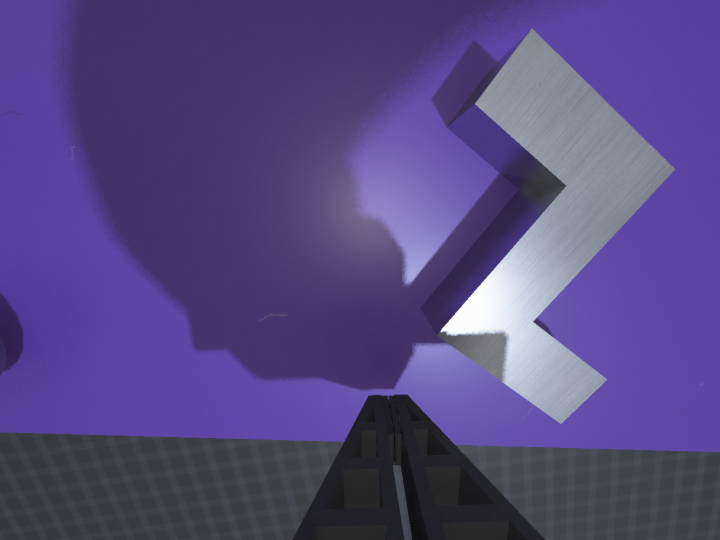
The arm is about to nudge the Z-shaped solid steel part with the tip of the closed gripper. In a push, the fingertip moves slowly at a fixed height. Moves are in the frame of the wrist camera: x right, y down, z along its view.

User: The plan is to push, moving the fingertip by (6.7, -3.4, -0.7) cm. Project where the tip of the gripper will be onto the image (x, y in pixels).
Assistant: (585, 318)

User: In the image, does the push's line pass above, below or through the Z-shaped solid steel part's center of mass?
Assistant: Below it

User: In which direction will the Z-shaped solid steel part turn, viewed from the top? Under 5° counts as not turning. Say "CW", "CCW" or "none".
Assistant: CCW

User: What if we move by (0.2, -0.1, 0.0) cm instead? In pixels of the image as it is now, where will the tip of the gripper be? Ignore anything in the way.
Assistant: (393, 404)

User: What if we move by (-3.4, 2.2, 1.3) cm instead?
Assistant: (303, 446)
